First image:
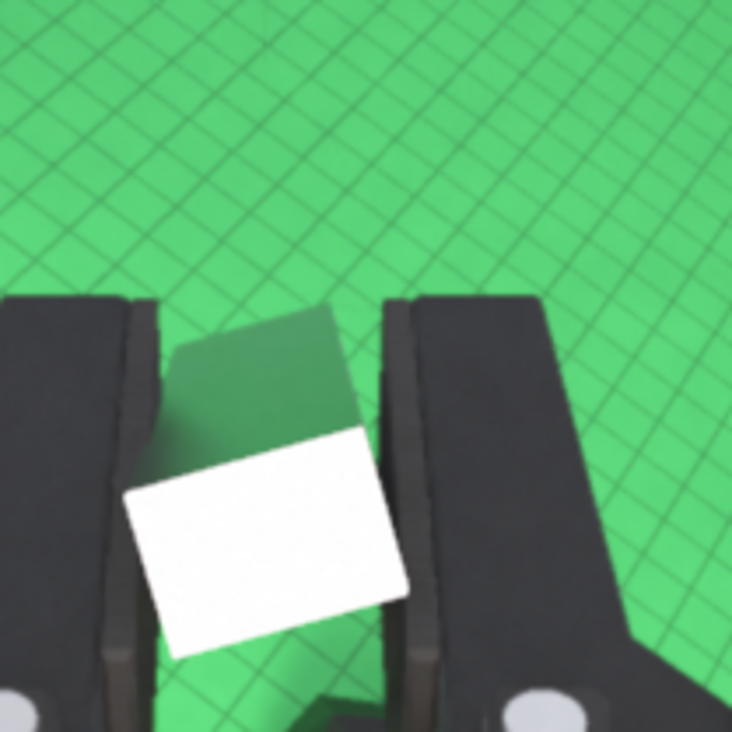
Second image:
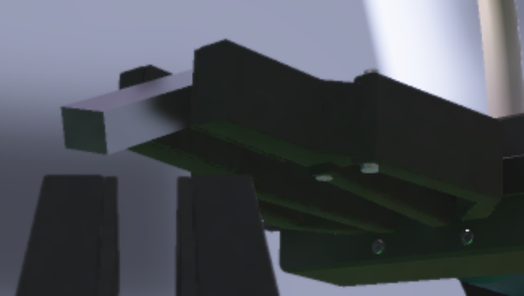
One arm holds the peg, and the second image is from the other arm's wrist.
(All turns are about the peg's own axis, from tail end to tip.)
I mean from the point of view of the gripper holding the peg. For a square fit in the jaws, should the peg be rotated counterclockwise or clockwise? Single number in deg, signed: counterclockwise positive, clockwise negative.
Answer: -15.9
